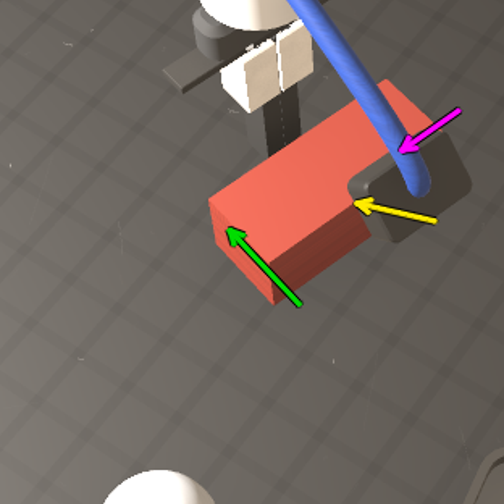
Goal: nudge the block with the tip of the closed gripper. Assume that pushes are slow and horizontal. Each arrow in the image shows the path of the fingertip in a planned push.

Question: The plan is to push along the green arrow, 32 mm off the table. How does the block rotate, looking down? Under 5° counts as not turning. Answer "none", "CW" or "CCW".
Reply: CW
